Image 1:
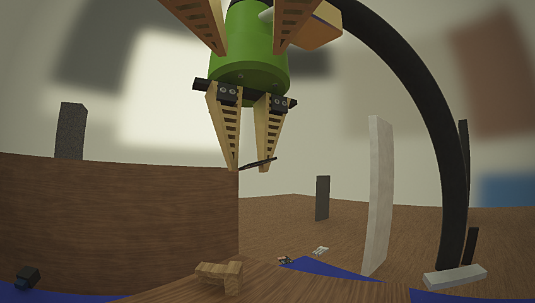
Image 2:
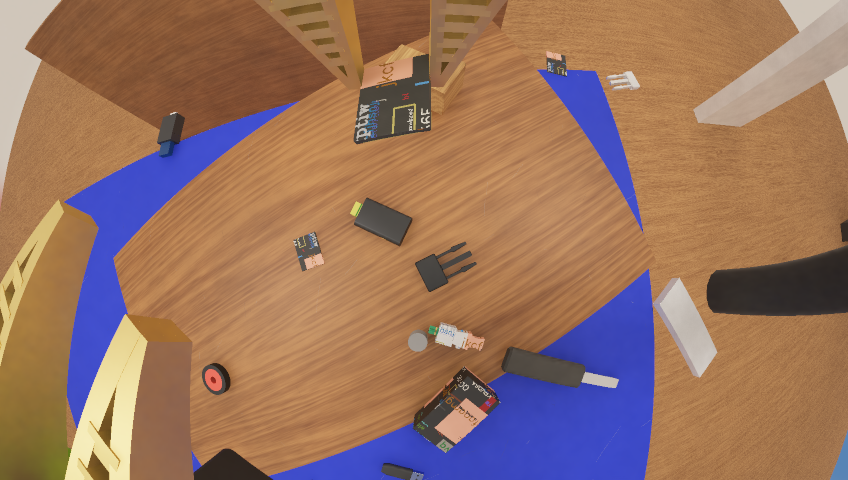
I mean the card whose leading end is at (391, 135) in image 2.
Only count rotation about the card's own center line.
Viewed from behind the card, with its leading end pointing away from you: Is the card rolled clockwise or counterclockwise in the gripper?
clockwise
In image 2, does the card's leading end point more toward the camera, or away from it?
toward
